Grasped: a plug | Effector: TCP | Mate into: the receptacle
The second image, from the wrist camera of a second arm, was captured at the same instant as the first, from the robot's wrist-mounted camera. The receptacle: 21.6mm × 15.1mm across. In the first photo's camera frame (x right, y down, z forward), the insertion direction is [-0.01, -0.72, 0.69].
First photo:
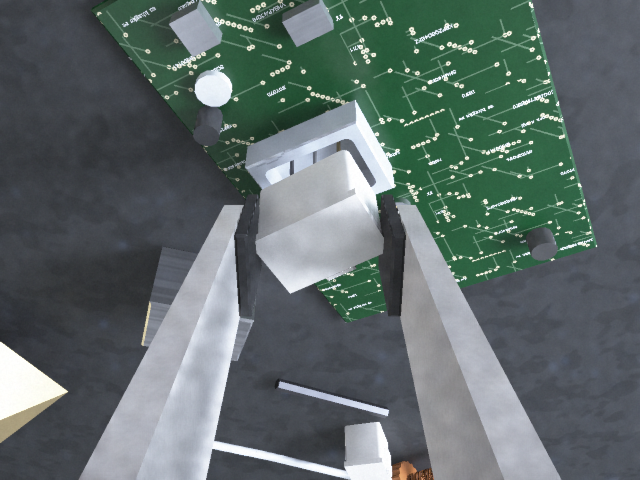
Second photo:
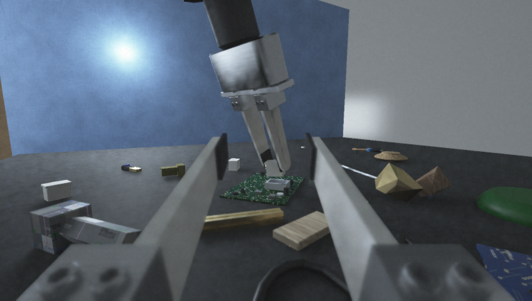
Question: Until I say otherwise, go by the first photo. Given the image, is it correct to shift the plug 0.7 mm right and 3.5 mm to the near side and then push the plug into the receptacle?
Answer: No. That move goes the wrong way. Swing the plug's back end 7° to the far side, pivoting on its leading end. Shift the plug 0.7 mm right and 3.5 mm to the far side. Then guide it straight in.
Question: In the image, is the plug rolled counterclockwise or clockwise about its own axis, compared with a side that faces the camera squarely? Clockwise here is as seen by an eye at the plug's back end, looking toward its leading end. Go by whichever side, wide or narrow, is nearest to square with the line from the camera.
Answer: counterclockwise
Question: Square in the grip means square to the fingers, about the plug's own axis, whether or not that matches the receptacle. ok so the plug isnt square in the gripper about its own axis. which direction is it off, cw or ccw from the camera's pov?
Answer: ccw
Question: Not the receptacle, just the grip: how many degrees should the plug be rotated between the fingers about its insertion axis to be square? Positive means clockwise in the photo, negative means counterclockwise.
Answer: 29°
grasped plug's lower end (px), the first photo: [318, 194]
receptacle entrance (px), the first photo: [321, 178]
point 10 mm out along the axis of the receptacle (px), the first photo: [321, 209]
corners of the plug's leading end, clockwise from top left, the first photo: [257, 191], [346, 146], [377, 198], [292, 237]
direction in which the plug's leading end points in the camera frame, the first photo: [-0.03, -0.63, 0.78]
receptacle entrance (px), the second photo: [277, 181]
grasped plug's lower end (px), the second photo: [276, 174]
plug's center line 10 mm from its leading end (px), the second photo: [275, 167]
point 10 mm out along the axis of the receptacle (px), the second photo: [277, 173]
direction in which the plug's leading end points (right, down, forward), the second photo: [0.11, 0.97, 0.21]
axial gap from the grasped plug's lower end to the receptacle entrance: 9.2 mm
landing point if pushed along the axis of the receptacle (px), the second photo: [276, 182]
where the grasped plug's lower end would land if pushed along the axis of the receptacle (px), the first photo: [317, 166]
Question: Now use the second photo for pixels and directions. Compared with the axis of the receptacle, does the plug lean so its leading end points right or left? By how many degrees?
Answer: 6° right
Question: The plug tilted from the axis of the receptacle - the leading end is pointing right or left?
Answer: right
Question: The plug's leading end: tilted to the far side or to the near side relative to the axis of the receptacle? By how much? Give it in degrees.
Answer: 4° to the far side
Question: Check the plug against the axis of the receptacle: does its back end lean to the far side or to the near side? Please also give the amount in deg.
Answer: 4° to the near side
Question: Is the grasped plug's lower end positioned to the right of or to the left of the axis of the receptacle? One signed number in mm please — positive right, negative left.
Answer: -1.9
